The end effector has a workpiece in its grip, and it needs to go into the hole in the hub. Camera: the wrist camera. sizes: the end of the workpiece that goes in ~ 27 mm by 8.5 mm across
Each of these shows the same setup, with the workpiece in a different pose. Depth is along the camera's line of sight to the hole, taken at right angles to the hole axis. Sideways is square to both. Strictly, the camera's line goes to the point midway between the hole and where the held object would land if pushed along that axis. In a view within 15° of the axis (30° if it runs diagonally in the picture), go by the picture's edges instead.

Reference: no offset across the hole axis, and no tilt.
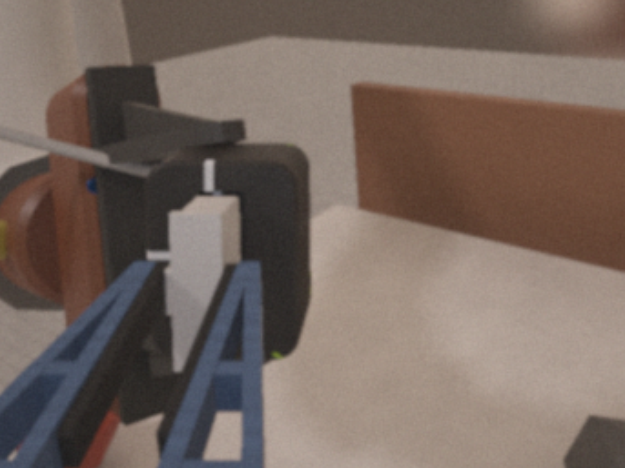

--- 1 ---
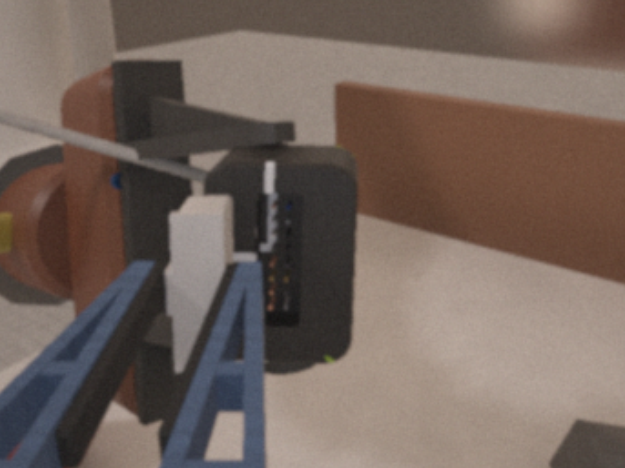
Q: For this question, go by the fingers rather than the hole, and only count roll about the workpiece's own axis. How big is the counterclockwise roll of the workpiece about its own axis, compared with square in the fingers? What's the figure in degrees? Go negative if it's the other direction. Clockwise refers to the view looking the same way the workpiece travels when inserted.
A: 0.0
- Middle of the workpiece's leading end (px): (211, 262)
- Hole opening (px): (278, 260)
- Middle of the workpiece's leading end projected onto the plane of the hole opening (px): (213, 260)

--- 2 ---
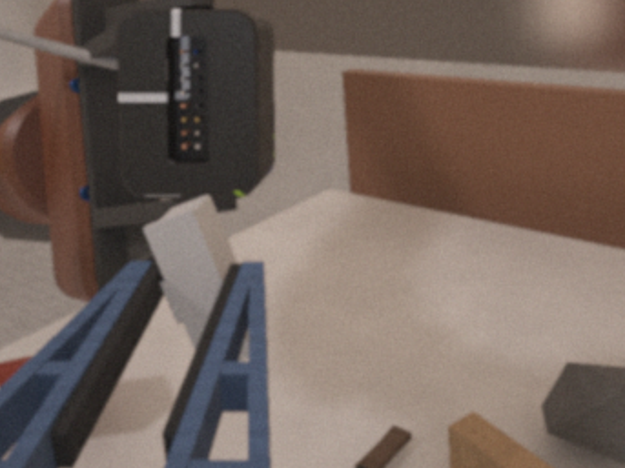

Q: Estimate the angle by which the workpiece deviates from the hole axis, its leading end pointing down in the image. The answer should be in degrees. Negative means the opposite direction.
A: -0.6

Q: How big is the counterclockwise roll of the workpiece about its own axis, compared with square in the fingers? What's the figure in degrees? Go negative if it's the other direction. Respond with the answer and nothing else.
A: 20.5
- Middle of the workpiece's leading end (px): (215, 263)
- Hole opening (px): (187, 100)
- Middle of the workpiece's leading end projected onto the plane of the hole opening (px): (233, 240)

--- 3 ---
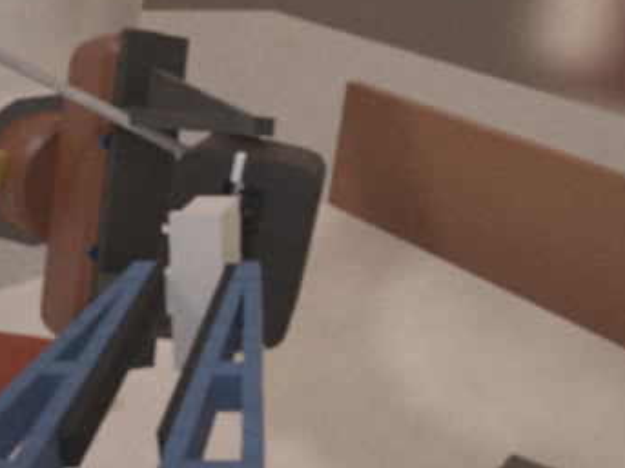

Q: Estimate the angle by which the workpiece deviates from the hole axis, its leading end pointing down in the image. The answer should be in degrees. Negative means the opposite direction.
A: 0.0

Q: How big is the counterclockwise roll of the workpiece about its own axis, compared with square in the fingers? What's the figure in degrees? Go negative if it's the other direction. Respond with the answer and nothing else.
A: 0.0
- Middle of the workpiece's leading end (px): (219, 262)
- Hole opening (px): (232, 245)
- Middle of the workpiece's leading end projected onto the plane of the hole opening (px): (231, 245)

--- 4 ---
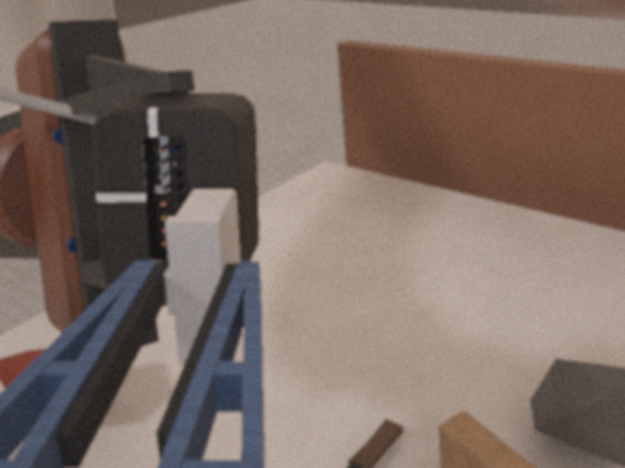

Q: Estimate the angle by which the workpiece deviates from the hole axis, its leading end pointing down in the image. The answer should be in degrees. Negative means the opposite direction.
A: -6.3

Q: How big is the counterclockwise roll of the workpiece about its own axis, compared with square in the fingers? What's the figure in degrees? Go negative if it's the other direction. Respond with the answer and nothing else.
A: 0.0
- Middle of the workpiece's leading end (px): (218, 252)
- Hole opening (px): (167, 200)
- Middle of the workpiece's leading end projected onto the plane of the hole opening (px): (232, 230)

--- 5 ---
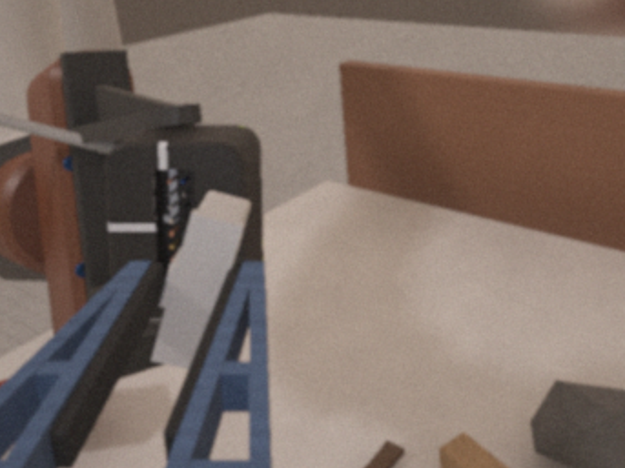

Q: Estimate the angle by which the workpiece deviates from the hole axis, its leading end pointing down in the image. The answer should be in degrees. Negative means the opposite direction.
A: -2.0

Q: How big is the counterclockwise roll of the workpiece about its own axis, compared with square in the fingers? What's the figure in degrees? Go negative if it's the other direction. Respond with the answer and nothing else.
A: -17.0
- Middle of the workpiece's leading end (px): (212, 258)
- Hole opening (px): (176, 229)
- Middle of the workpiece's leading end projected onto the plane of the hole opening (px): (232, 229)

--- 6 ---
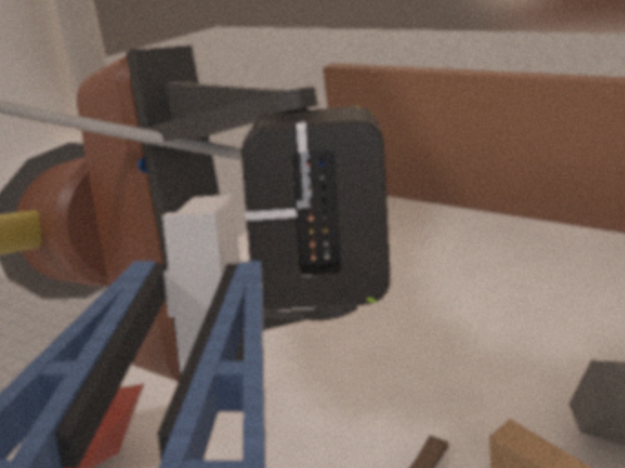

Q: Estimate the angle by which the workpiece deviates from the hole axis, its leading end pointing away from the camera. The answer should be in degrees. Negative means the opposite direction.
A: -0.1

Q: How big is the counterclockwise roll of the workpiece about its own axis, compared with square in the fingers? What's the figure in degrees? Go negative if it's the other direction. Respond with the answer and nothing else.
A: 4.6
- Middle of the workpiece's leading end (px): (219, 262)
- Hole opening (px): (317, 213)
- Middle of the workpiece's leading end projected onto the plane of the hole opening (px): (228, 242)

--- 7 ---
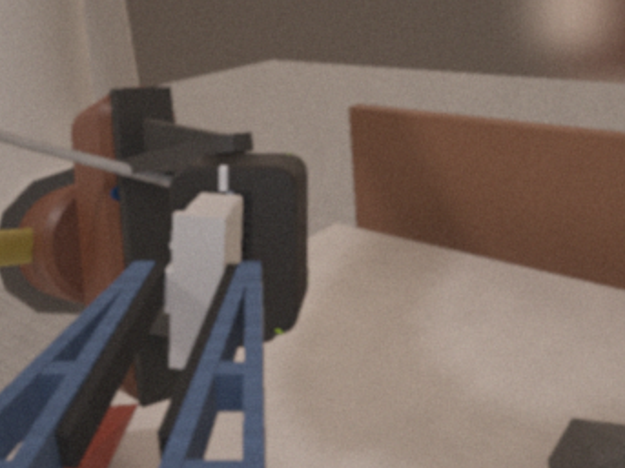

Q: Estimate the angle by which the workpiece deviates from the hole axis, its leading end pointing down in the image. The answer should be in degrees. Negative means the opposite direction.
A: -4.7

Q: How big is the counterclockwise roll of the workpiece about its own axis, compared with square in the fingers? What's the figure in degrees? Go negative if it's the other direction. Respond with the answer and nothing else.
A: -3.9
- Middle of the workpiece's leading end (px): (219, 259)
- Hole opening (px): (233, 248)
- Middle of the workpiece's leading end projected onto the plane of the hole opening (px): (248, 222)
